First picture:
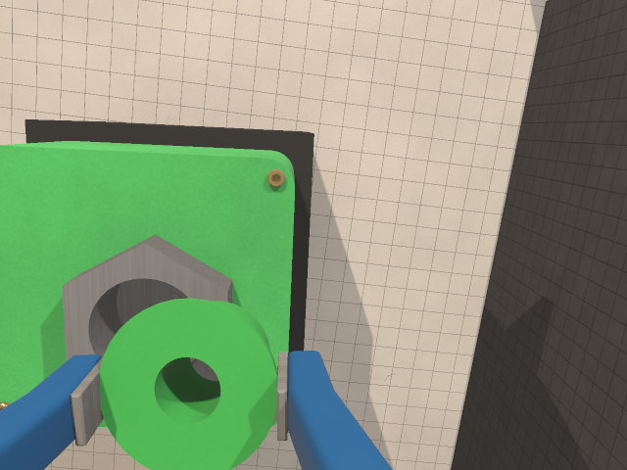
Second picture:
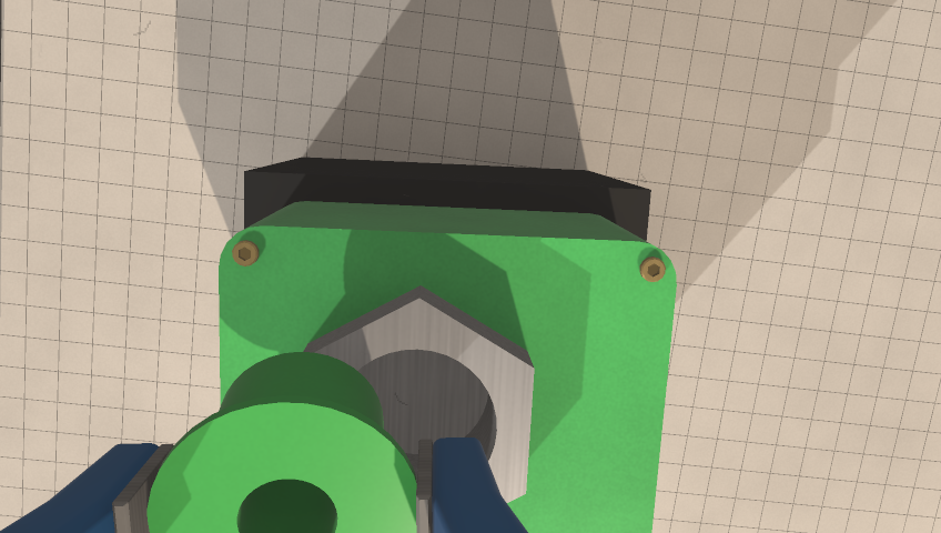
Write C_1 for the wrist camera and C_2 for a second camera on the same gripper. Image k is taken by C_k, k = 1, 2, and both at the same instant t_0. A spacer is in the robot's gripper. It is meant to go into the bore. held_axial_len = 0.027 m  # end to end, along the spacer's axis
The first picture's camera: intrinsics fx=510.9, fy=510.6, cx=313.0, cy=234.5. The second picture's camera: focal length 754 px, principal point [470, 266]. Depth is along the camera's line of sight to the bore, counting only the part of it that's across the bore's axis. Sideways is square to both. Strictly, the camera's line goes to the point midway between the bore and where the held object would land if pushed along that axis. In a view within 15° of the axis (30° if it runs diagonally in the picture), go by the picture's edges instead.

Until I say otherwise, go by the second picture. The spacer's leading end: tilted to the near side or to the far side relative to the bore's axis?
near side

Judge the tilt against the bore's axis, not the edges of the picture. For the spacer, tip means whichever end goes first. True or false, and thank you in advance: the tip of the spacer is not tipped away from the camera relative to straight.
True

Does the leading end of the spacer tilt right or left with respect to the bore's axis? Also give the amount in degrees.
left, 7°

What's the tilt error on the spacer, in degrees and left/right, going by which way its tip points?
7° left
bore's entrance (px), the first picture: [146, 332]
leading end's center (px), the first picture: [216, 354]
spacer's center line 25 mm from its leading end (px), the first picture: [190, 387]
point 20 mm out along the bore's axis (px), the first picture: [123, 365]
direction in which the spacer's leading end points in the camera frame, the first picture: [0.04, -0.06, 1.00]
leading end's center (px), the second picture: [302, 425]
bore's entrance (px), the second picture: [414, 428]
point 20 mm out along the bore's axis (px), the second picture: [411, 476]
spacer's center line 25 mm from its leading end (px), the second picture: [289, 512]
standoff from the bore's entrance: 6.6 mm
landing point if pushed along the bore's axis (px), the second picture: [308, 411]
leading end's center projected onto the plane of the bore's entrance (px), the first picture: [219, 344]

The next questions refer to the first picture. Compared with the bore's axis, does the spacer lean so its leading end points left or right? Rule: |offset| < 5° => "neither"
right
